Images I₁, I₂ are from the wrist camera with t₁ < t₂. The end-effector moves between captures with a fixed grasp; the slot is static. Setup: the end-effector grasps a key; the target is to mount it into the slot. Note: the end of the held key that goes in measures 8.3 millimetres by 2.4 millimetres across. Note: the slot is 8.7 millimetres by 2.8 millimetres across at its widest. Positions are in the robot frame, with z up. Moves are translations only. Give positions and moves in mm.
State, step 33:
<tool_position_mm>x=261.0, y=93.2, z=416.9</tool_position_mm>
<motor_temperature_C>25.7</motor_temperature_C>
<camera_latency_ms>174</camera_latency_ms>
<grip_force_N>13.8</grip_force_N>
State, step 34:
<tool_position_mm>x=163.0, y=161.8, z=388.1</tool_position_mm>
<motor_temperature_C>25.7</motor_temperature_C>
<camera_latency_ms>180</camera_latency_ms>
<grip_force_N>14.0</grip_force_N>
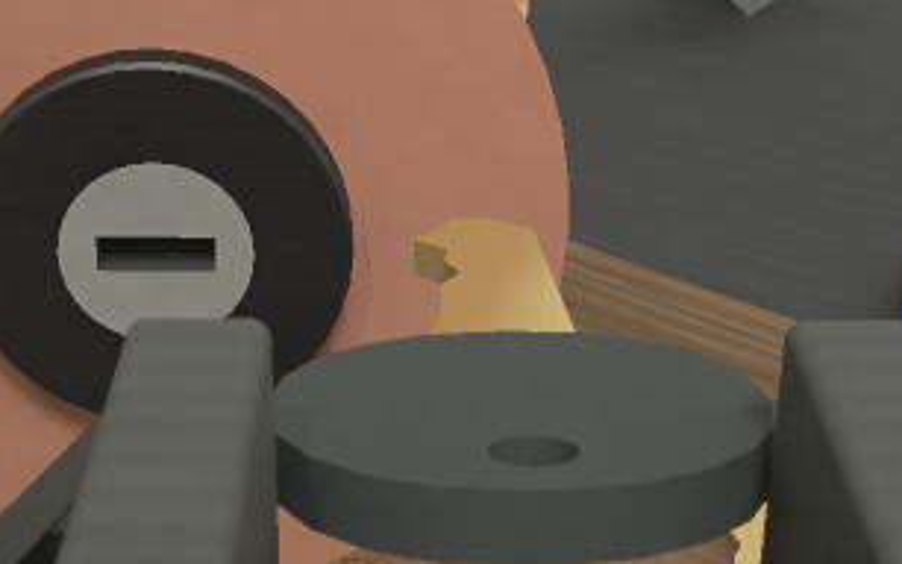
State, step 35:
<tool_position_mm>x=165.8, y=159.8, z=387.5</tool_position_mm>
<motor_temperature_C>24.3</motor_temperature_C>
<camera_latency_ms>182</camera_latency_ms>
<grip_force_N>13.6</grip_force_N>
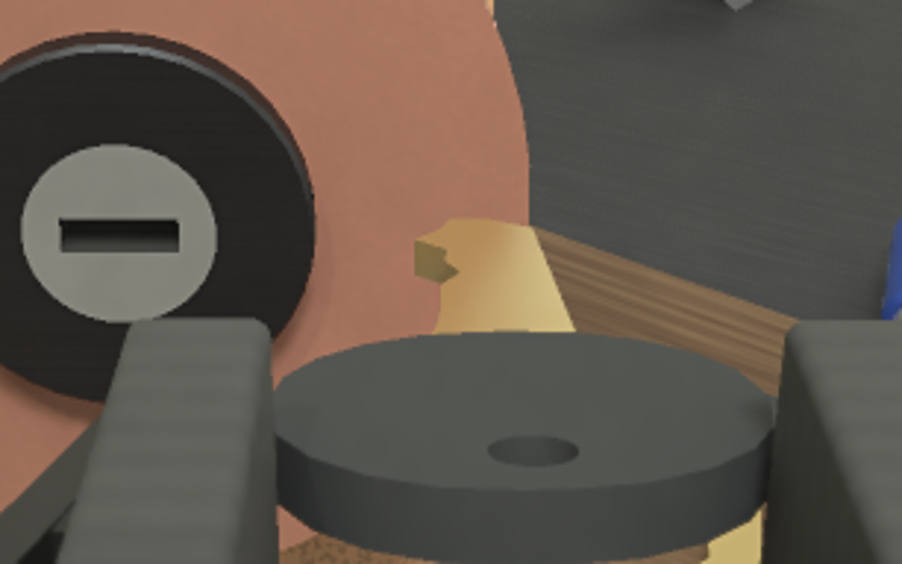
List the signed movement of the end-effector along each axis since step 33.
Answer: x=-95.2, y=66.6, z=-29.4
